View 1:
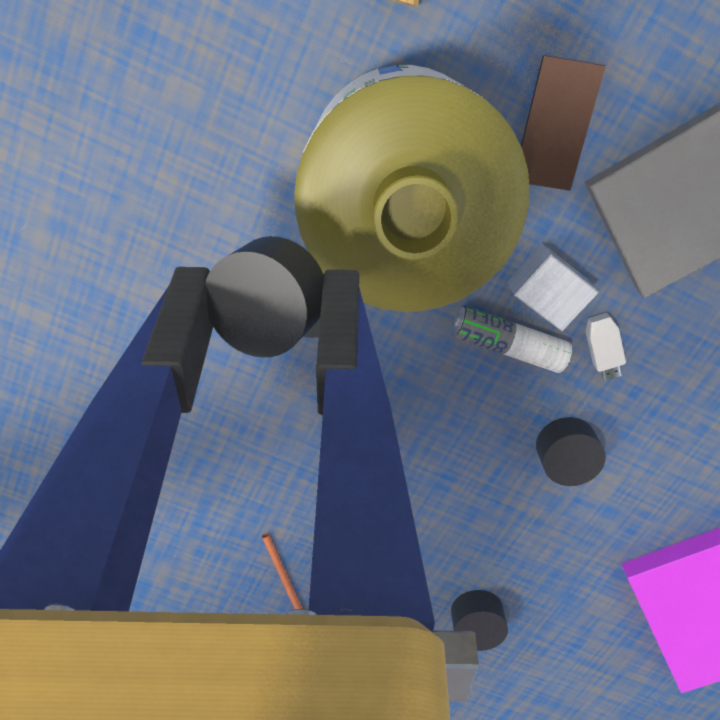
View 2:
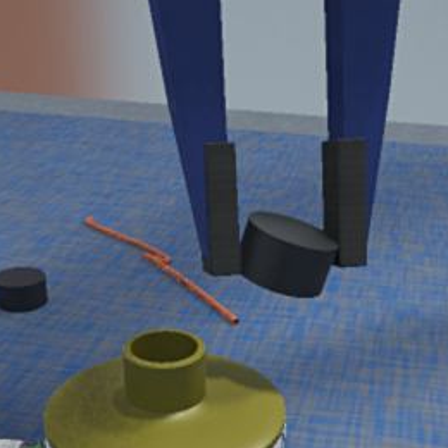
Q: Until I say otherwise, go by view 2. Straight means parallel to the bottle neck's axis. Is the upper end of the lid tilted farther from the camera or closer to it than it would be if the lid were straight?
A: farther
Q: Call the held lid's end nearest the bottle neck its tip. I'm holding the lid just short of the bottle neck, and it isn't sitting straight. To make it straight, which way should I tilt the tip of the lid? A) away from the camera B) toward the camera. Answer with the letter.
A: A
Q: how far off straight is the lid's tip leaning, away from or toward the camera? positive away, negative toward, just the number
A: -3°
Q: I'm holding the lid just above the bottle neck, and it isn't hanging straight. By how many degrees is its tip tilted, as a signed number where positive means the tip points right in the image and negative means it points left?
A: -16°
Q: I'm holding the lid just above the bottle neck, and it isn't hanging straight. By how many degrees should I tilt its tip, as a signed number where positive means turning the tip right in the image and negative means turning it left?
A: 16°
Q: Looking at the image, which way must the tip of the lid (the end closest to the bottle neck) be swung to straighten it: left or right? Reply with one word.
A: right
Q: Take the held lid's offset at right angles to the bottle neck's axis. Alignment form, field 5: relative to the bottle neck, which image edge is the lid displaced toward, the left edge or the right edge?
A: Right edge
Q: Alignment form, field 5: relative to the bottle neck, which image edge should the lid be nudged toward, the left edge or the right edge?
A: Left edge
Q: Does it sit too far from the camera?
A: Yes.
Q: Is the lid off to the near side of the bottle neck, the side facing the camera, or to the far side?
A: far
